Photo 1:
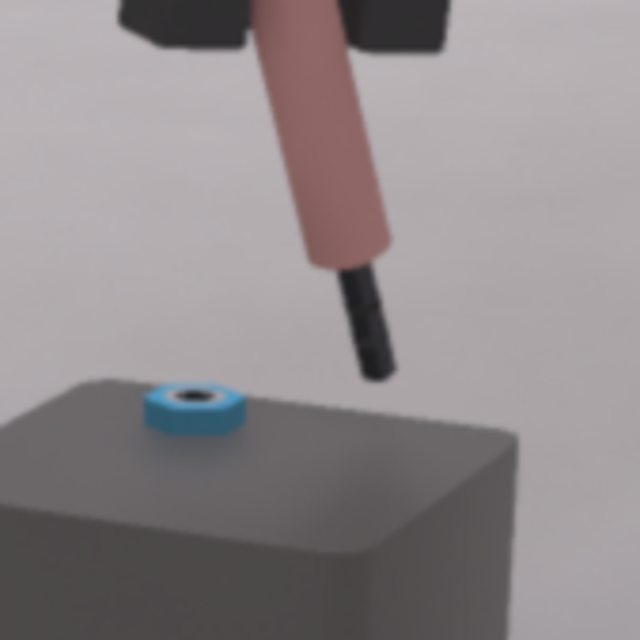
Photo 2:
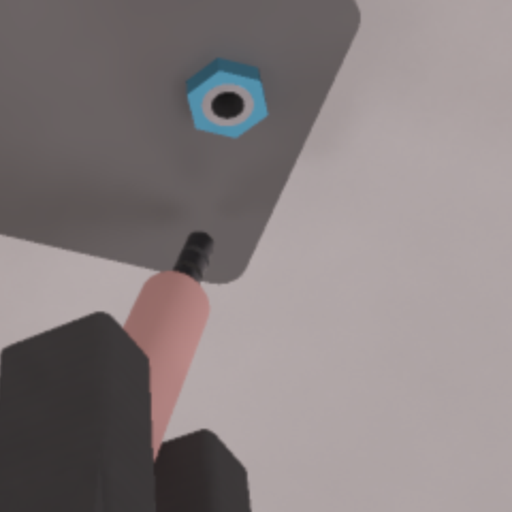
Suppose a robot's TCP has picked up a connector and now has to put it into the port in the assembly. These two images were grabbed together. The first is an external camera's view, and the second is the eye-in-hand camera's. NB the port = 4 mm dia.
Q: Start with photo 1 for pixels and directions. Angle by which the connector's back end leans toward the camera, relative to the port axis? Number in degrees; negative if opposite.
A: 15.1
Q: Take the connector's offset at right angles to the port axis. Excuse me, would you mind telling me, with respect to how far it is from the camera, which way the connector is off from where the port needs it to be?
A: Too near the camera
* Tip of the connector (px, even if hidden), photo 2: (201, 241)
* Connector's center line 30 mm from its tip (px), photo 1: (312, 94)
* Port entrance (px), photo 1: (194, 396)
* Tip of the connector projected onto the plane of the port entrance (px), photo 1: (378, 412)
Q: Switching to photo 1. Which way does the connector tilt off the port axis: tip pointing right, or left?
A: Right
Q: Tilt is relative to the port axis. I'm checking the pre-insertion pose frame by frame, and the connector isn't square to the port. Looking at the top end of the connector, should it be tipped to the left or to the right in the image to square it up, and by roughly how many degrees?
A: To the right, about 14.2°
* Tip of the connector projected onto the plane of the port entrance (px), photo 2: (199, 221)
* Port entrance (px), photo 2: (227, 105)
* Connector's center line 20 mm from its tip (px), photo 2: (161, 333)
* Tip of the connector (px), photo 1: (380, 376)
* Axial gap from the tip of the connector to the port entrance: 4 mm
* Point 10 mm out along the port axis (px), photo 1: (197, 295)
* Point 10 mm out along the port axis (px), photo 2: (235, 159)
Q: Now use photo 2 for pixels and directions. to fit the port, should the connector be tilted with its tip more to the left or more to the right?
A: left
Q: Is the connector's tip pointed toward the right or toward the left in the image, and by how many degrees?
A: Toward the right, 14.3°
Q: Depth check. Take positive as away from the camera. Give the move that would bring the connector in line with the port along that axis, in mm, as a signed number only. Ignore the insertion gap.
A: -17
